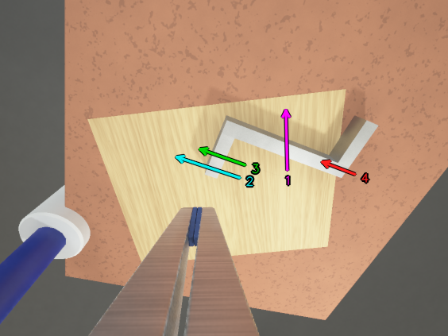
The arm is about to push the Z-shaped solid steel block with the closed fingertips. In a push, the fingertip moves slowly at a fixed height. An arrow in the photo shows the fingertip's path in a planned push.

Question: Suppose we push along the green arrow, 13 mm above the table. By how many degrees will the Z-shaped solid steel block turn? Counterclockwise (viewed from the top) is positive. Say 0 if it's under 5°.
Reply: -8
